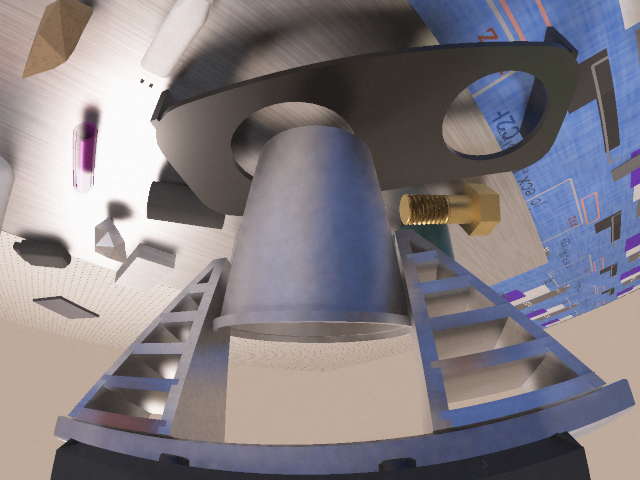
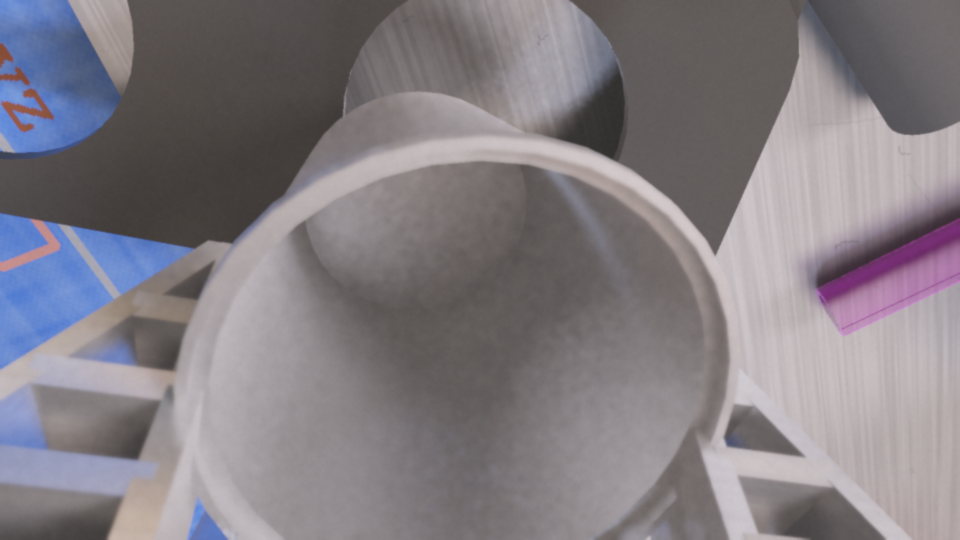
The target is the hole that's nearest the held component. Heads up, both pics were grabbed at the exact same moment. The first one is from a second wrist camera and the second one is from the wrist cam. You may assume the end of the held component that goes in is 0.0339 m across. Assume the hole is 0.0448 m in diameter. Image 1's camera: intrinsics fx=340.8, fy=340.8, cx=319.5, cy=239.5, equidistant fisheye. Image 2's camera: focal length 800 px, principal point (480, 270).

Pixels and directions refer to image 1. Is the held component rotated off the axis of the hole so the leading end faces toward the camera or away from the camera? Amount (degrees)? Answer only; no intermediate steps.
toward, 7 degrees
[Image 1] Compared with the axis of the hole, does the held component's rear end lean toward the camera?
no
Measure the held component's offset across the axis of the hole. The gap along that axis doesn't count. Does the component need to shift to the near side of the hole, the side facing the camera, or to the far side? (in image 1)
far
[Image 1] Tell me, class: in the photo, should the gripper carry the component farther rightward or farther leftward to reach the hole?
It should carry it farther leftward.
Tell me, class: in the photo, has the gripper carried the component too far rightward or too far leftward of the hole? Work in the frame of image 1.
It has carried it too far rightward.
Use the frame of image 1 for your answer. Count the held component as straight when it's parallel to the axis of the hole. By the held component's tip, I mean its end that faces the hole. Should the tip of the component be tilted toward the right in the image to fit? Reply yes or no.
no
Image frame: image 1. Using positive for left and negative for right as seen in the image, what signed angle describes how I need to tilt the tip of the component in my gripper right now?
4°
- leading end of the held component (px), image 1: (315, 162)
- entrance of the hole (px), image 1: (293, 152)
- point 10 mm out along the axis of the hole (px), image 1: (294, 173)
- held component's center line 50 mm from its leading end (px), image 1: (315, 333)
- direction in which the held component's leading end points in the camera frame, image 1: [0.00, -0.93, 0.37]
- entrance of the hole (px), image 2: (486, 125)
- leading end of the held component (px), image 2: (417, 208)
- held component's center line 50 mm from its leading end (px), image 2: (471, 408)
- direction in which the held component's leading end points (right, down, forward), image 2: [-0.17, -0.42, 0.89]
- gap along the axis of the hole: 15 mm
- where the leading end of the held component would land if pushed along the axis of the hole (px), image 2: (419, 166)
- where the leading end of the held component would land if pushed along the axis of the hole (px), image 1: (312, 128)
